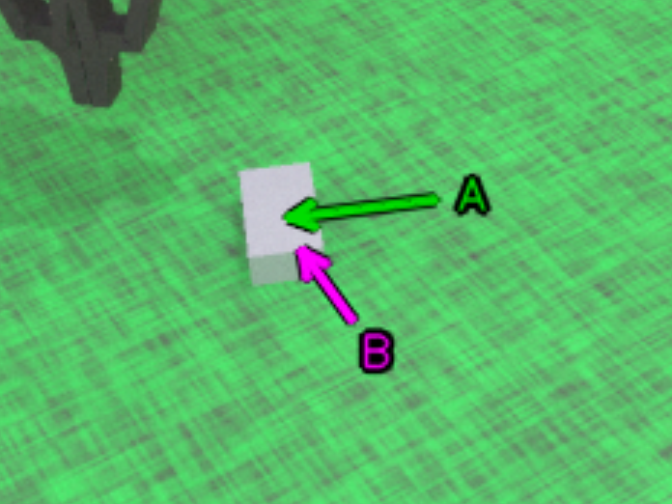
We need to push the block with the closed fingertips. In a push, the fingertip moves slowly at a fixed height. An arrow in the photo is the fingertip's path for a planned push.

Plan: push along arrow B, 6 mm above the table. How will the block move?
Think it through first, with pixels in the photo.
The push goes from (351, 319) to (302, 251).
In the photo, it goes mostly up.
The center of mass is at (281, 222).
The push's line passes through the center of mass.
Pushing up, through the center of mass, slides it with almost no turn.
Answer: It slides along with almost no turn.
